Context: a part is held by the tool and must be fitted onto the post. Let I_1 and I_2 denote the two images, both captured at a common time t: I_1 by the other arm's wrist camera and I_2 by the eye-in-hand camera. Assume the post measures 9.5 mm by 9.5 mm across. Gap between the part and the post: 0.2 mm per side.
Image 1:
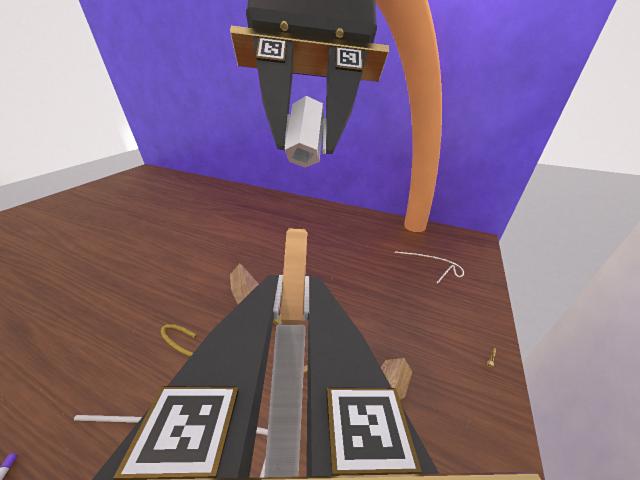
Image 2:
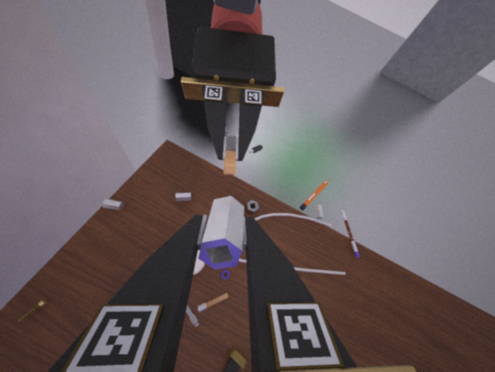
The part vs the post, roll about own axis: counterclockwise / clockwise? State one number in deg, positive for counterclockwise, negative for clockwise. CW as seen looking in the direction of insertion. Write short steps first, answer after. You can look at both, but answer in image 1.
Across its leading end, its midline runs from [285, 149] to [318, 161]
Matched to the post, that would run from [284, 153] to [319, 158]
So it's rolled about 19° counterclockwise
Answer: +19

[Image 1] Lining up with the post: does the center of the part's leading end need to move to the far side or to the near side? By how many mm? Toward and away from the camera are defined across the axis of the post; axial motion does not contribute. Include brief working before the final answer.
Image 1: leading end at [302, 156], post at [297, 230]
Image 2: leading end at [227, 209], post at [229, 170]
Let g be the gap along the axis, d the offset away from image 1's camera, and s the offset to the right in image 1
s ≈ 0.2 mm
In image 1 it looks 41.6 mm out along the axis: 0.95 g - 0.32 d = 41.6
In image 2 it looks 23.5 mm out along the axis: 0.35 g + 0.94 d + 0.03 s = 23.5
Solving: g = 46.4 mm, d = 7.7 mm
Answer: 7.7 mm to the near side

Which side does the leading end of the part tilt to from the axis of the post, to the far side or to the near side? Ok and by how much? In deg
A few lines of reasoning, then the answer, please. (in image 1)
Leading end at [302, 156]
30 mm back along its center line: [308, 115]
If it were straight, that would be at [305, 112]
The difference has a component of 3.0 px to the far side
At about 1.27 px/mm, that's 3.0 / 1.27 = 2.4 mm
Its rear end leans asin(2.4 / 30) = 5° that way, so its leading end points to the near side
Answer: 5 degrees to the near side

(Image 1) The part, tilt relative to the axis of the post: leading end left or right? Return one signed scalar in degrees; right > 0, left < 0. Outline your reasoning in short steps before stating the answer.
Leading end at [302, 156]
30 mm back along its center line: [308, 115]
If it were straight, that would be at [305, 112]
The difference has a component of 3.2 px right
At about 1.7 px/mm, that's 3.2 / 1.7 = 1.9 mm
Its rear end leans asin(1.9 / 30) = 4° that way, so its leading end points left
Answer: -4
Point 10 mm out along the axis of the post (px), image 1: [298, 211]
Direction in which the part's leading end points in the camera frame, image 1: [-0.08, 0.93, -0.37]
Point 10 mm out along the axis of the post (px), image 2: [229, 174]
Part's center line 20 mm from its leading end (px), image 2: [223, 233]
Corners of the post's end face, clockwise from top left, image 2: [224, 165], [234, 165], [234, 174], [224, 174]
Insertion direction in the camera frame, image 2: [-0.07, -0.42, 0.90]
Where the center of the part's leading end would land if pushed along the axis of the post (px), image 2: [229, 179]
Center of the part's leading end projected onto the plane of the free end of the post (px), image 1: [297, 235]
